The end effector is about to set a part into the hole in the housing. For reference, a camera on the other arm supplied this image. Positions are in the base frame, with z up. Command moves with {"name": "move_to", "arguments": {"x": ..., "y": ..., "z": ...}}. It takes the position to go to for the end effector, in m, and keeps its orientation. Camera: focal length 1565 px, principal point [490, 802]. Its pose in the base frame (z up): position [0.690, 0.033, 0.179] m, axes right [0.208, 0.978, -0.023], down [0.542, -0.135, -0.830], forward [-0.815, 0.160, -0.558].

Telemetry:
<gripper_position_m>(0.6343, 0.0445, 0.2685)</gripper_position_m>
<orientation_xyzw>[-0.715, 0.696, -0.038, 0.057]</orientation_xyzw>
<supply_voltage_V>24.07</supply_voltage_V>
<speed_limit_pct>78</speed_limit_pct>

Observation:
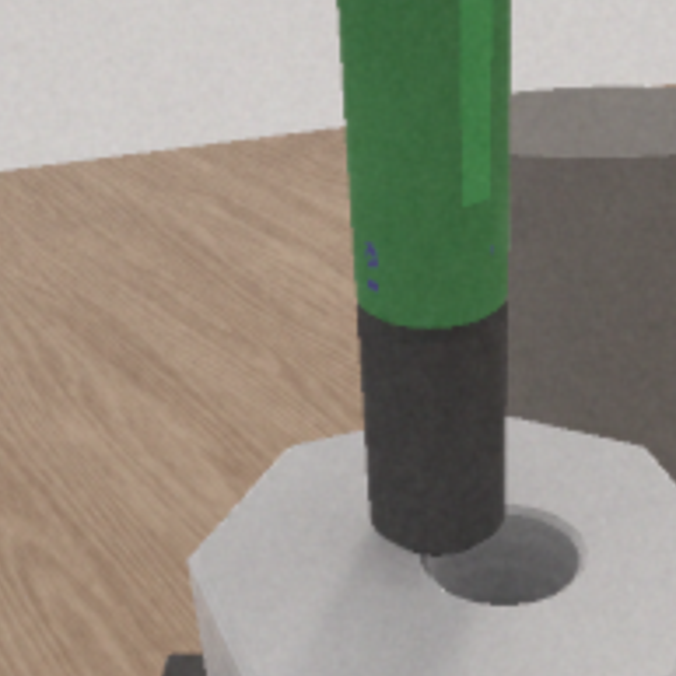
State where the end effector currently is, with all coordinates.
(0.6343, 0.0445, 0.2685)
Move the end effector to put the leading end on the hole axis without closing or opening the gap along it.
{"name": "move_to", "arguments": {"x": 0.6374, "y": 0.0477, "z": 0.2679}}
